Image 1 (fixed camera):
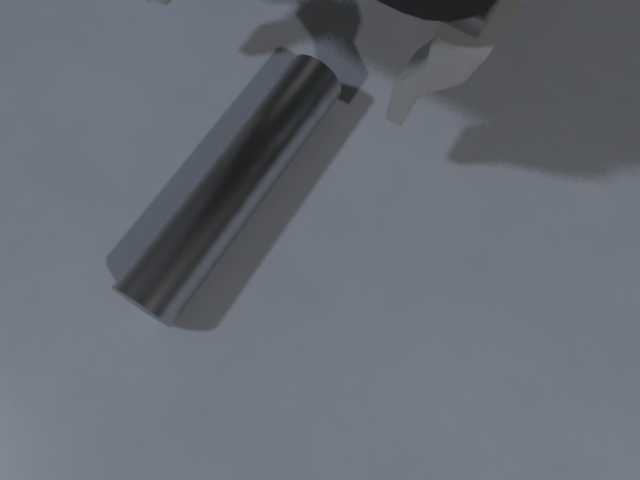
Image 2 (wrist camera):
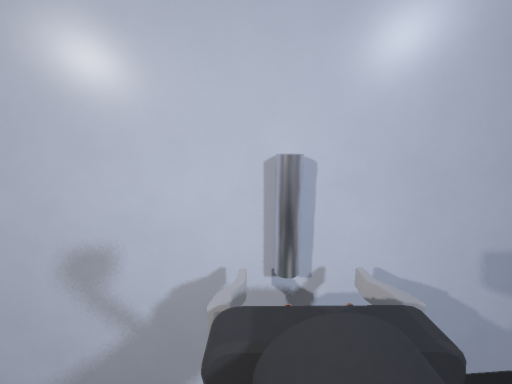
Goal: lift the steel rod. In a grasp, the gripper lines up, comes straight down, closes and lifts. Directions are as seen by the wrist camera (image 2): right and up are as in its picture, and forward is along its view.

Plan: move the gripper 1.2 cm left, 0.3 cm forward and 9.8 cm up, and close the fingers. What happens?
It's held firmly, and lifts cleanly.

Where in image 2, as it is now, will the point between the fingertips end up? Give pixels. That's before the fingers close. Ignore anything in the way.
[285, 151]

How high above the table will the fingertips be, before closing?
0.7 cm
